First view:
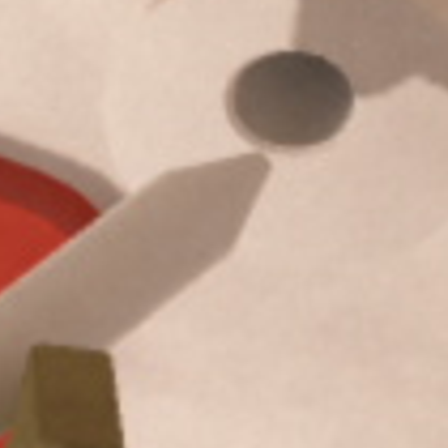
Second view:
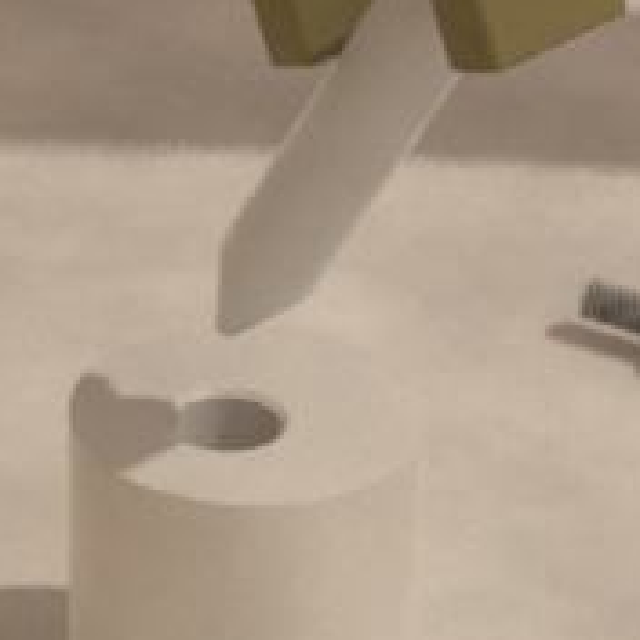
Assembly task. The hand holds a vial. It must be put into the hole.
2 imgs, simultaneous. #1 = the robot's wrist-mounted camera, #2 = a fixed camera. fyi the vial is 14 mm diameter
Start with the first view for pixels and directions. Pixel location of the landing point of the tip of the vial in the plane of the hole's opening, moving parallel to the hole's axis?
(288, 99)
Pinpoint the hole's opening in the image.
(290, 104)
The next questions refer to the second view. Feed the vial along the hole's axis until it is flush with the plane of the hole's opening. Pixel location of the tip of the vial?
(223, 421)
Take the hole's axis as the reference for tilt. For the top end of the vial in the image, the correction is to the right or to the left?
left
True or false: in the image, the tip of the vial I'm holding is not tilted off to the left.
False
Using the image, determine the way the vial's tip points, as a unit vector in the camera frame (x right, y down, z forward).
[-0.48, 0.65, 0.60]
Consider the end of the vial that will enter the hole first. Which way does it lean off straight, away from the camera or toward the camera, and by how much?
Away from the camera, 15°
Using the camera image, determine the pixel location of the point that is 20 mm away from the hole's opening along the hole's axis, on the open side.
(230, 289)
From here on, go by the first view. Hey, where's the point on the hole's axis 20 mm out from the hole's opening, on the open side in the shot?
(252, 192)
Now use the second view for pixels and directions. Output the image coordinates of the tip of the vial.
(226, 327)
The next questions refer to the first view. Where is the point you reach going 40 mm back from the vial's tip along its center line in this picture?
(33, 338)
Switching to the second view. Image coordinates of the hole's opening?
(226, 418)
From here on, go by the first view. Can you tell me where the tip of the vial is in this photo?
(261, 162)
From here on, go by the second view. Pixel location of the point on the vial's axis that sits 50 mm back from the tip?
(401, 62)
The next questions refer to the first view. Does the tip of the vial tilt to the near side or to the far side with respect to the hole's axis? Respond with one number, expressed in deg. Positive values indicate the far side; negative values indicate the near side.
-14
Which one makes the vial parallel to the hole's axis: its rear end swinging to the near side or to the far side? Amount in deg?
Near side, 14°
